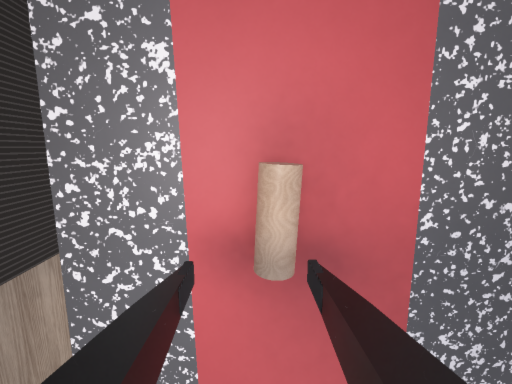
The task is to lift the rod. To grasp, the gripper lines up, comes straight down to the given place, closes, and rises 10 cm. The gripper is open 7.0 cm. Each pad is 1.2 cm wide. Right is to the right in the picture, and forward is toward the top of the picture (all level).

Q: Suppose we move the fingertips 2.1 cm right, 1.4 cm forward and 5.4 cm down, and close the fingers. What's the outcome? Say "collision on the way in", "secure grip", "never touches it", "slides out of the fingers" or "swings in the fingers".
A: slides out of the fingers
